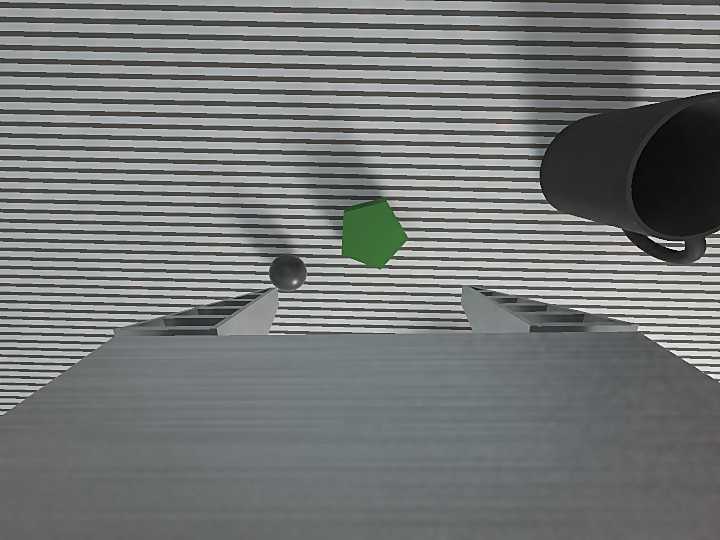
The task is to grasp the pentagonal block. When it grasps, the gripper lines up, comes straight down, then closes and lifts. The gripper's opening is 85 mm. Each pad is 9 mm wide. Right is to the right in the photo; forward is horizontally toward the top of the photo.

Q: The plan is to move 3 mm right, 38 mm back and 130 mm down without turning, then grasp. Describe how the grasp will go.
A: The fingers miss it, and close on air.
